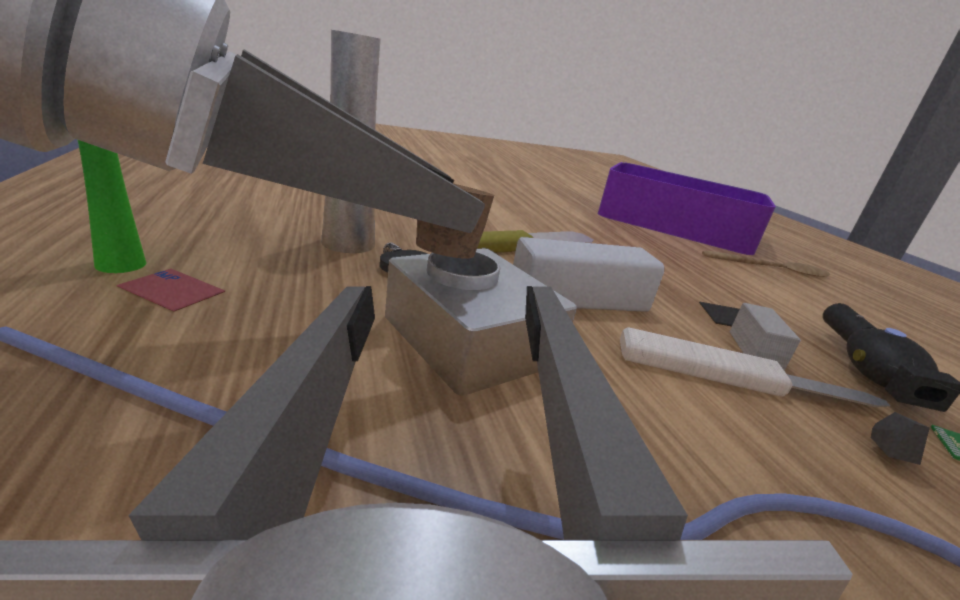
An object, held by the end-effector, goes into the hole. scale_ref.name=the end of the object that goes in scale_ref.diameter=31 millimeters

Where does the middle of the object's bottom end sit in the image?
[445, 249]
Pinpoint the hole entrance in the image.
[464, 261]
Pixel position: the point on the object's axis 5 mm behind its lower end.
[447, 239]
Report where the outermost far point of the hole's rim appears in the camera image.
[465, 249]
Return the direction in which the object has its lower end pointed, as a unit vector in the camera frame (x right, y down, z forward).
[-0.22, 0.93, 0.28]
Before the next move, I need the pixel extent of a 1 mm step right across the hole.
2.1
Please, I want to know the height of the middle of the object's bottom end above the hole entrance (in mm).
5 mm
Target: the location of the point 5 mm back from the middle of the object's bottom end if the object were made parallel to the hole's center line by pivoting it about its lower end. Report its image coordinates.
[446, 239]
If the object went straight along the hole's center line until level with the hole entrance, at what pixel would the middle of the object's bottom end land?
[443, 260]
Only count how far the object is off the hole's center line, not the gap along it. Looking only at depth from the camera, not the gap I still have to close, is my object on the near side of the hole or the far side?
It's on the near side.
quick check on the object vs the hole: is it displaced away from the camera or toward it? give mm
toward the camera, 2 mm
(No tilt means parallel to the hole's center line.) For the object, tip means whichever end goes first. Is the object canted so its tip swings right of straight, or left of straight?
Left
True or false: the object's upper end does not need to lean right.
true
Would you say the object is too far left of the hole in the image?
Yes
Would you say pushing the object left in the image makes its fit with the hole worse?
Yes
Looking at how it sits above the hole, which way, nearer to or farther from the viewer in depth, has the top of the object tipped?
Away from the viewer
